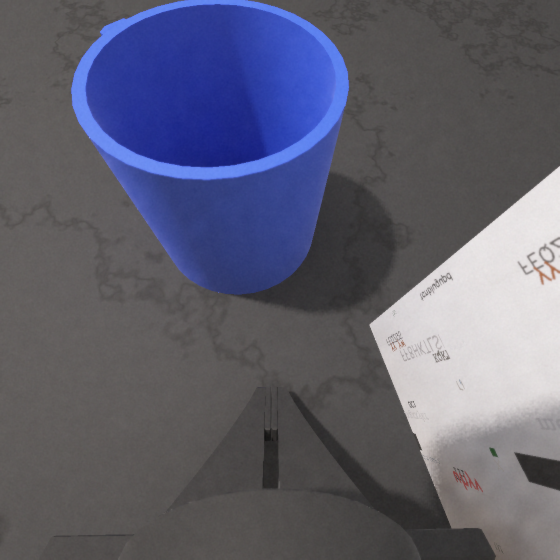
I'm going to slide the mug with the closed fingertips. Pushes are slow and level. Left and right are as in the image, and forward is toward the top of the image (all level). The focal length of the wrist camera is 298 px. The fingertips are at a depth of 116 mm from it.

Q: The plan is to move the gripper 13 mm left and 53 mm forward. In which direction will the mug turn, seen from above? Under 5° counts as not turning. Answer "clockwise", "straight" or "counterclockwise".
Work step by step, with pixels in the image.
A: The push goes from (271, 391) to (243, 268).
In the image, it goes mostly up.
The center of mass is at (223, 173). Projected to the push's height, it's at (231, 211).
The push's line passes through the center of mass.
Pushing up, through the center of mass, slides it with almost no turn.
Answer: straight

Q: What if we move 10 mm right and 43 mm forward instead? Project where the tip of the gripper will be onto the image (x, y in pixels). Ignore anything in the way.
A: (295, 289)

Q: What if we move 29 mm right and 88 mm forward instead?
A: (331, 207)
